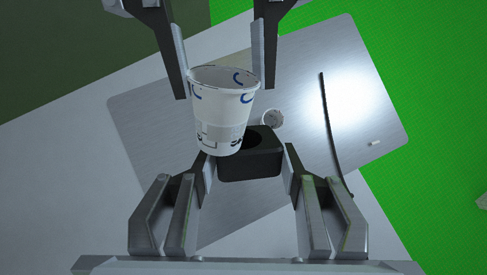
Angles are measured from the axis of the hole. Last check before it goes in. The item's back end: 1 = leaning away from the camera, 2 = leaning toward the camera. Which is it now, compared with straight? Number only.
2
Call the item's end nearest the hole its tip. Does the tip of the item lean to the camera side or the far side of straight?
It leans to the far side, by 6.3°.
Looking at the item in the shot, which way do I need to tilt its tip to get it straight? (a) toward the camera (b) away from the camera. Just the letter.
a
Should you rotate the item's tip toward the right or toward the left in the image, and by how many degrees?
Toward the right, 7.5°
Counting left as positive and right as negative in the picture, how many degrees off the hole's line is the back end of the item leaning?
-7.5°
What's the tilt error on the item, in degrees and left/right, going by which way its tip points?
7.5° left
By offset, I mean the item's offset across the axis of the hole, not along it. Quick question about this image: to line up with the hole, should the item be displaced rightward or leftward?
It should be displaced rightward.
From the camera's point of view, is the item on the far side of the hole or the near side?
The near side
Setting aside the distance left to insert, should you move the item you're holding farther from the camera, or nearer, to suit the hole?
Farther
